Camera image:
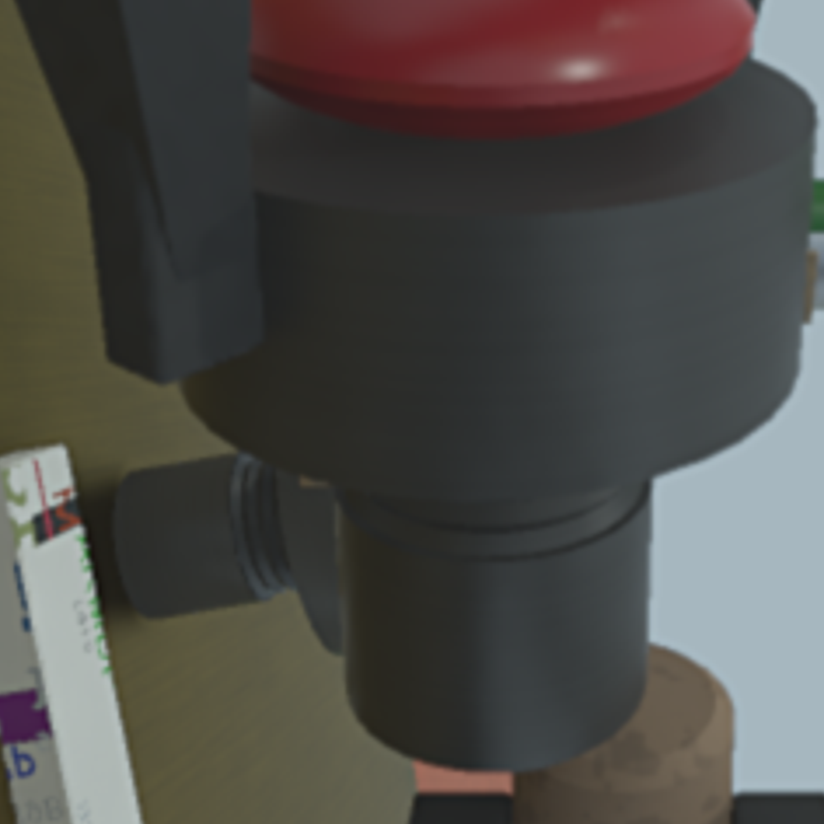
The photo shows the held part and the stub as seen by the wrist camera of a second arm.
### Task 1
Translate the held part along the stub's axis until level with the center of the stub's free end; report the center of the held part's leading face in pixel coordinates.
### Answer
(497, 680)

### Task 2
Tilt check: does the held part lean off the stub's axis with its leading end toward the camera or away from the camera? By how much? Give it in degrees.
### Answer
1° toward

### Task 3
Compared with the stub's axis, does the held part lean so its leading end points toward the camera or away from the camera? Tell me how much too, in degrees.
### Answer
1° toward

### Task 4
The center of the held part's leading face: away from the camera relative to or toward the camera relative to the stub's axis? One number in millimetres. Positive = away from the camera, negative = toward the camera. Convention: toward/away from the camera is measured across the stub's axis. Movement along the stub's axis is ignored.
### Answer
3

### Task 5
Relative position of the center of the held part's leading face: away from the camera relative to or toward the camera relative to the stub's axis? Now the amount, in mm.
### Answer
3 mm away

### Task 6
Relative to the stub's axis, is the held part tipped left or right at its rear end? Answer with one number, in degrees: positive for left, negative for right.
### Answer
-1

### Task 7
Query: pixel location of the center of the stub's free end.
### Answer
(622, 697)

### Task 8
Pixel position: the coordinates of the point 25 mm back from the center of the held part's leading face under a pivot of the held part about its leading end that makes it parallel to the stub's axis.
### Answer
(488, 467)

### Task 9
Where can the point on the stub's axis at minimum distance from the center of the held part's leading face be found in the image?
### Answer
(622, 692)

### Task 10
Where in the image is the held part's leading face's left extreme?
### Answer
(346, 677)

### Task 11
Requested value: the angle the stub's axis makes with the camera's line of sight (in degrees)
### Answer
51

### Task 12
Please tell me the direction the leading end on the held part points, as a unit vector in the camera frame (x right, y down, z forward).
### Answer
[-0.02, 0.92, 0.40]

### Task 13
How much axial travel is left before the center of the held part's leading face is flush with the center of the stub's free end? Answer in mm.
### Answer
1 mm

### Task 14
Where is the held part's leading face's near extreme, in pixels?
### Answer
(494, 775)
